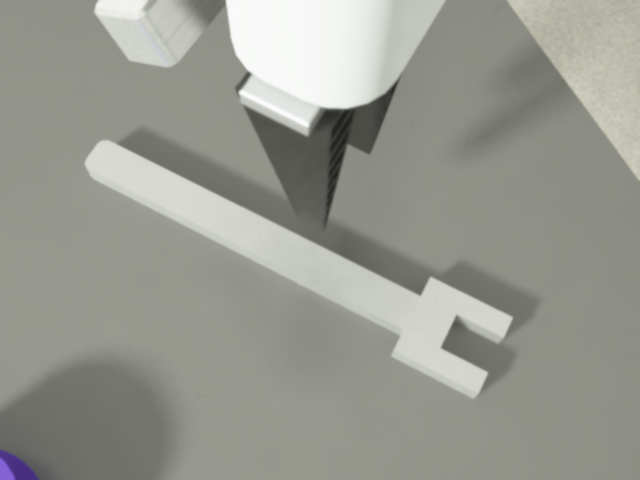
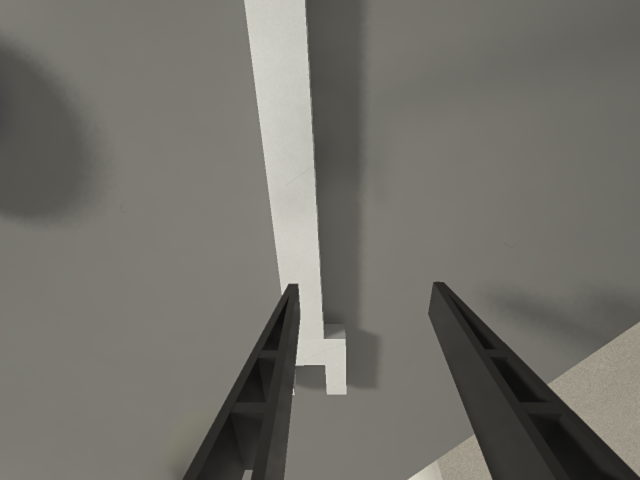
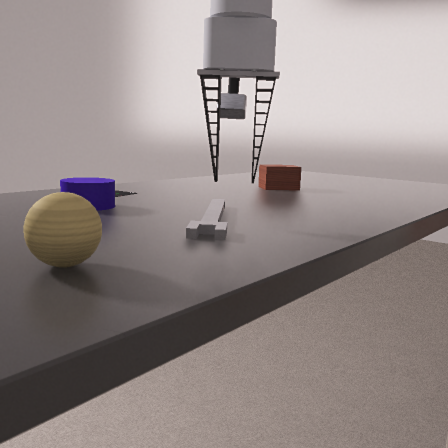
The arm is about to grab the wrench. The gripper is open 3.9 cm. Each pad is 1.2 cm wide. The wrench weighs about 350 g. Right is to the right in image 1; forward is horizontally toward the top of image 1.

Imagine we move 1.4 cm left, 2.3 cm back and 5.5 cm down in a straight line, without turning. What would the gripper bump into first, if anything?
The table
